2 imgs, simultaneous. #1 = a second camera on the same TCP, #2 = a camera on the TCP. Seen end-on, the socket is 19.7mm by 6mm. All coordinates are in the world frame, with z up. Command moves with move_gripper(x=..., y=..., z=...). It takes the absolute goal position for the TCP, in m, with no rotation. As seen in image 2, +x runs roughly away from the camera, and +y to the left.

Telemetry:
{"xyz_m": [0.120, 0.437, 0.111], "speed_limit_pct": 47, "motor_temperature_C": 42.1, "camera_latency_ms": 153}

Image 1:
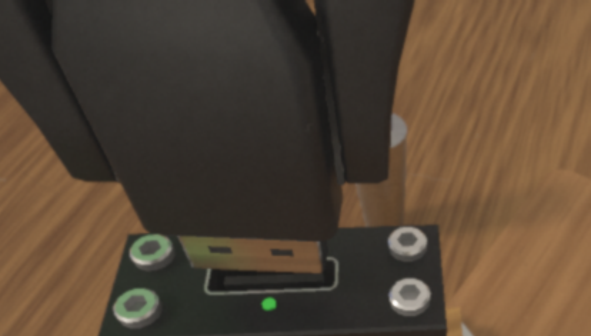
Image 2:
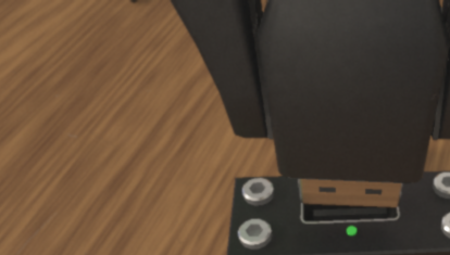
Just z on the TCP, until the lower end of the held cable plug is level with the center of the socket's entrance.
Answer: move_gripper(x=0.120, y=0.437, z=0.104)
